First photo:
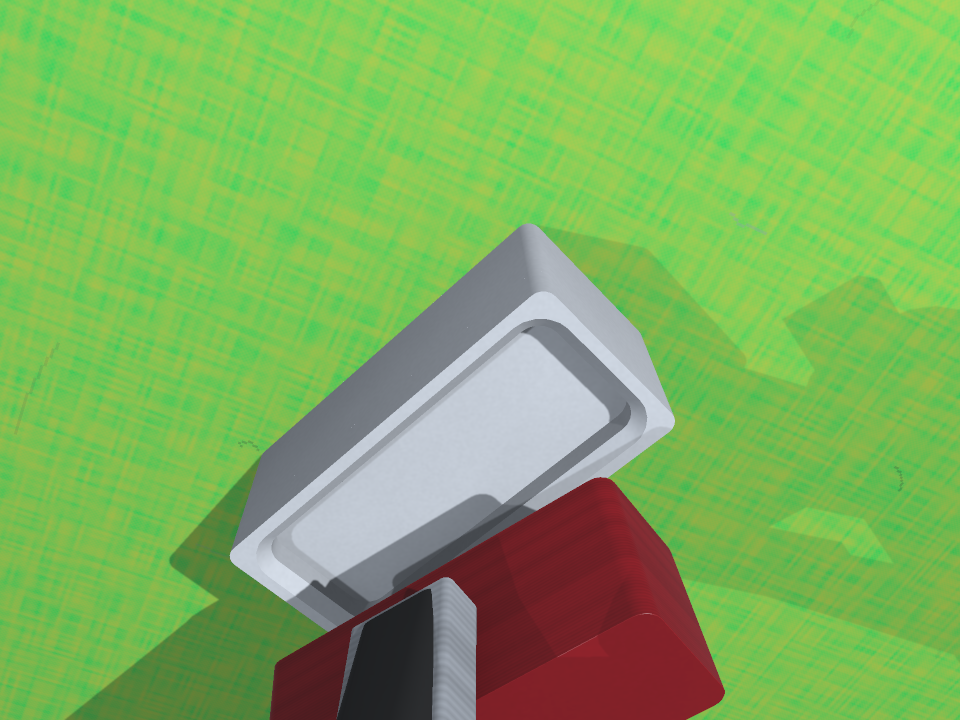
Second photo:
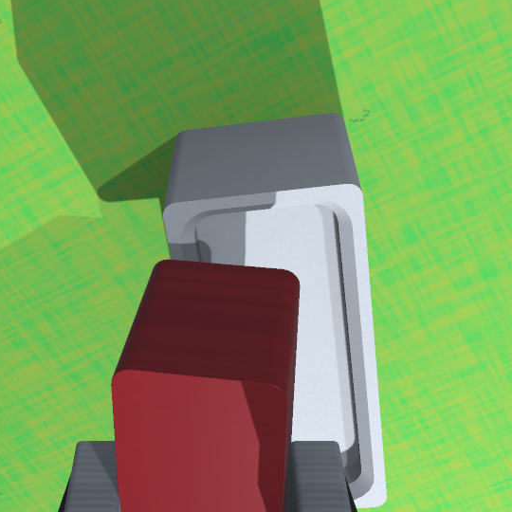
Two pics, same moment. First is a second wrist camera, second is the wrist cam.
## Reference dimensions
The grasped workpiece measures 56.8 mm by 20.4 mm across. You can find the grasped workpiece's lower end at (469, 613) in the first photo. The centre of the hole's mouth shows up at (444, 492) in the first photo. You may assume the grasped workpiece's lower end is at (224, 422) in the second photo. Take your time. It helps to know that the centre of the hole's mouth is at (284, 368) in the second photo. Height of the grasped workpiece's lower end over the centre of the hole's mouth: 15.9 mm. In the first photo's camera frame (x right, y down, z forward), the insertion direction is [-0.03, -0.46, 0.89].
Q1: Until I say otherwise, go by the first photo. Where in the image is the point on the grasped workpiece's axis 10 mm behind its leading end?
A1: (477, 671)

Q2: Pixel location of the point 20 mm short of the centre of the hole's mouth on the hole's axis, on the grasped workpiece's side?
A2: (444, 582)

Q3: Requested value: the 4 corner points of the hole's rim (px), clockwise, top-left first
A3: (259, 557), (541, 322), (643, 422), (364, 633)

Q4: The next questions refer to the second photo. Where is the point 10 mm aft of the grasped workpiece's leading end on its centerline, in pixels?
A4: (214, 473)

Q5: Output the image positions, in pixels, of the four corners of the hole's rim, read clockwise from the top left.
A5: (190, 223), (337, 207), (364, 491), (239, 501)

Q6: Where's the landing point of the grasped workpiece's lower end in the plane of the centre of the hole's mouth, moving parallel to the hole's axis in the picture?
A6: (226, 354)

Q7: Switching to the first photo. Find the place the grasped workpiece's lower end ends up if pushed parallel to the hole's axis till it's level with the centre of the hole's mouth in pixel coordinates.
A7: (468, 540)

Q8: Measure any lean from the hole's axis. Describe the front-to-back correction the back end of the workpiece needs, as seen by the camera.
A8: Leaning toward the camera

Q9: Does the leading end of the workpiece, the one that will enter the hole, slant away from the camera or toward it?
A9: toward

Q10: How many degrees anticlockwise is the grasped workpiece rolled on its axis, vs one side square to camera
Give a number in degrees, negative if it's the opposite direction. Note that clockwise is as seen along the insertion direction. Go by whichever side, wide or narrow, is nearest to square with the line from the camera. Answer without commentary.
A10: 30

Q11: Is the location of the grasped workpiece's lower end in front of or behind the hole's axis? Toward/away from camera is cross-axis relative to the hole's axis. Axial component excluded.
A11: Behind

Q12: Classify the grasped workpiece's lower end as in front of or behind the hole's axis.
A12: Behind

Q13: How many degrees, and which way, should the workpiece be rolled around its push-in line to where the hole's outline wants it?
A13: 8° counterclockwise.

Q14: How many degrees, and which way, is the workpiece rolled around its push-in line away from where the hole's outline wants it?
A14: 8° clockwise.

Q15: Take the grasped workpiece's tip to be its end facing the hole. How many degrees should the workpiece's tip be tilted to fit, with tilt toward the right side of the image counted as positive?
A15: 5°

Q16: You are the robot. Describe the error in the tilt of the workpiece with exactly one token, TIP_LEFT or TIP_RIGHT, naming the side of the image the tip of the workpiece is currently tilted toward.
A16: TIP_LEFT

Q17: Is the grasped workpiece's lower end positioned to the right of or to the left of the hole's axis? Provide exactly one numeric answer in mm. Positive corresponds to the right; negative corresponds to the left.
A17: 3.5

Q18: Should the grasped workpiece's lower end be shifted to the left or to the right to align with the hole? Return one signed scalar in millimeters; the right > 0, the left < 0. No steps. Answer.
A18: -3.5

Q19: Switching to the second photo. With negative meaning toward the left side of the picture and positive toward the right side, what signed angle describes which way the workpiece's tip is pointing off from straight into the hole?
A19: +7°

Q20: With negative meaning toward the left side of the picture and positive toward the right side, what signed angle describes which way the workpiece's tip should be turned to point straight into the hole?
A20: -7°

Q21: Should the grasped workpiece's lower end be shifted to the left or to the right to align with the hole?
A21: Right

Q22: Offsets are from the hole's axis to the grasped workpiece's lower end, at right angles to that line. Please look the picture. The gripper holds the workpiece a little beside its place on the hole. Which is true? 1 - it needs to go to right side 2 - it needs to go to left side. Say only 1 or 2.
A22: 1

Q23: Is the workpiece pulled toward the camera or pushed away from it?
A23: pulled

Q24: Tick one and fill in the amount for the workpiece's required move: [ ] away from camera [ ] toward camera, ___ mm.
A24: Away from camera, 2.9 mm
